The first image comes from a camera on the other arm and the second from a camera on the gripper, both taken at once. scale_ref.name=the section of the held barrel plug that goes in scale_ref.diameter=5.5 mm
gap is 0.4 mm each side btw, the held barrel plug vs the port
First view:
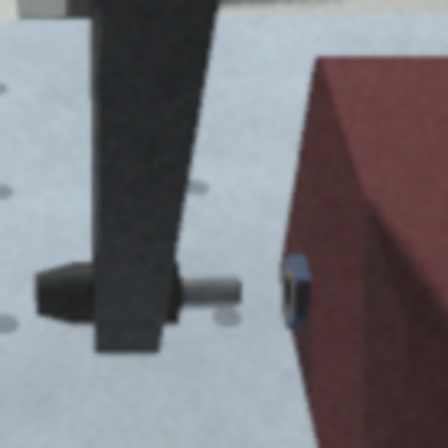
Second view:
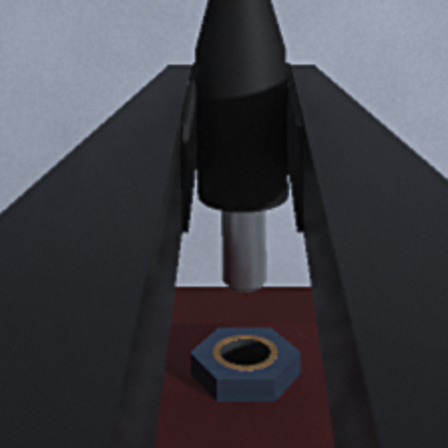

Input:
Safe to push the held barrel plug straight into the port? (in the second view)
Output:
Yes. It's lined up and straight, so guide it straight in.
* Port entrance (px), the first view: (287, 292)
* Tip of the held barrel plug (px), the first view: (240, 292)
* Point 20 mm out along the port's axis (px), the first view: (172, 292)
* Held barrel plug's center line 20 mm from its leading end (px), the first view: (125, 293)
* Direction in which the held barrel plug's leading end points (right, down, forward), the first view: [1.00, -0.01, 0.02]
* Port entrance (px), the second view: (245, 352)
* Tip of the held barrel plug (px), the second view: (244, 285)
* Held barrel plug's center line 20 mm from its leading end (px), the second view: (241, 121)
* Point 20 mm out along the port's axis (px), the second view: (243, 188)
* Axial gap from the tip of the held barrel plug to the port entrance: 8.1 mm
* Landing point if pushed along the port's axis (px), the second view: (245, 352)
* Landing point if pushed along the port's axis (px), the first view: (287, 292)
